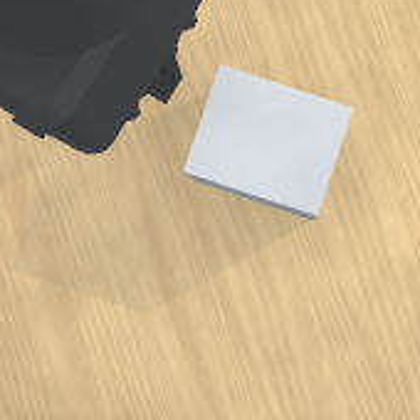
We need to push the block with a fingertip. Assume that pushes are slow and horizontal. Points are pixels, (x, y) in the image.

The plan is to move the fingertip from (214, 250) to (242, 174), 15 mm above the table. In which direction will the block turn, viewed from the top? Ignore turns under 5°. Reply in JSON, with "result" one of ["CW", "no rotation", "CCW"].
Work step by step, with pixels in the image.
In the image, it goes mostly up.
The center of mass is at (268, 146).
The push's line passes left of the center of mass.
Pushing up, left of the center of mass, turns it clockwise.
Answer: {"result": "CW"}
